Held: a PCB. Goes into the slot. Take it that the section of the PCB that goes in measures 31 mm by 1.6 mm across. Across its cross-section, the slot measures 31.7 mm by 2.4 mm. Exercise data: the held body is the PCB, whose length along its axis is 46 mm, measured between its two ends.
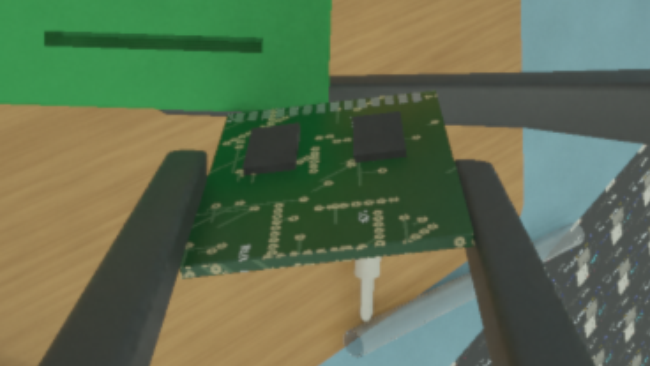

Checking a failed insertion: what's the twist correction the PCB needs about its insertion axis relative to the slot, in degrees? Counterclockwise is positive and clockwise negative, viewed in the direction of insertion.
-9°

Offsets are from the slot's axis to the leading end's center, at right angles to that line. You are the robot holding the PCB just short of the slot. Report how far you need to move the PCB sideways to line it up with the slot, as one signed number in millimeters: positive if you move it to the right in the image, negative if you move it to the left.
-27.7 mm

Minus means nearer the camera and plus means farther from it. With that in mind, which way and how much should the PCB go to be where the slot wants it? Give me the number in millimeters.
-2.4 mm

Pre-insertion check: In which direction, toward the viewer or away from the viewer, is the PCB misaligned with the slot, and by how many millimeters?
Away from the viewer, 2.4 mm

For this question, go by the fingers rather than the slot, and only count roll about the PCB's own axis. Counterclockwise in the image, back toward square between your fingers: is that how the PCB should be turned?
No

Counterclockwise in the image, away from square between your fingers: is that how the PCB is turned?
Yes

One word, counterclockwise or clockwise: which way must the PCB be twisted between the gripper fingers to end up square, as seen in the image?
clockwise
